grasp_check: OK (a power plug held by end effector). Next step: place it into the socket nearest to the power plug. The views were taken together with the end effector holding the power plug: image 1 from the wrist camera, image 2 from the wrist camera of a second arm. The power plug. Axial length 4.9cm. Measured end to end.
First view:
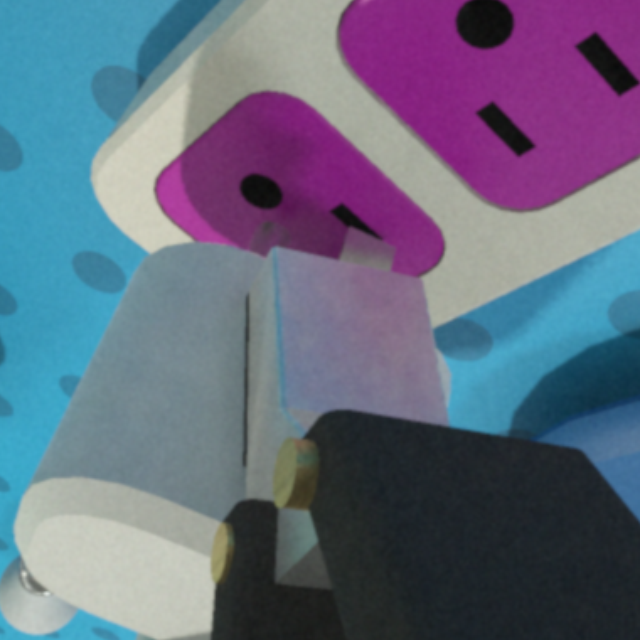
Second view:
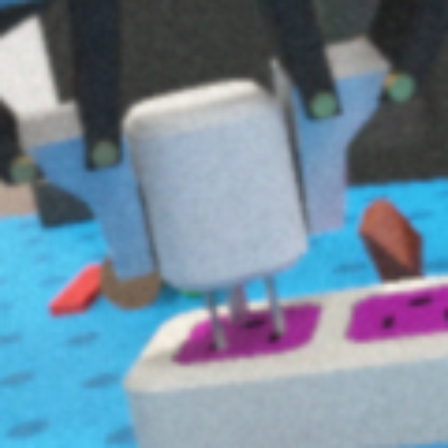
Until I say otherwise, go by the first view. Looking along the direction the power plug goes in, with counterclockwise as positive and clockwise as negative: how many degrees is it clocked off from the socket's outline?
20°
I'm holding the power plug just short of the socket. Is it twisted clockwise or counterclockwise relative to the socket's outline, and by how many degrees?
Counterclockwise, 20 degrees.
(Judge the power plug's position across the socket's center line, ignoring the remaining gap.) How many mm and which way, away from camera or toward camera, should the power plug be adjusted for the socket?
1.5 mm toward the camera.
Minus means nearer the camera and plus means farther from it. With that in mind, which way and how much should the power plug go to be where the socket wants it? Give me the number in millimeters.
-1.5 mm
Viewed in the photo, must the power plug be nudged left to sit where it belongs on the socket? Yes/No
Yes
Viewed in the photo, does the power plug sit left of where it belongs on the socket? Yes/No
No
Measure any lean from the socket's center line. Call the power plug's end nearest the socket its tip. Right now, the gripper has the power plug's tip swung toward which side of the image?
Left
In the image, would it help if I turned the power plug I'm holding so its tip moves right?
Yes
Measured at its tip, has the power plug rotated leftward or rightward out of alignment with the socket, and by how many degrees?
Leftward, 2°
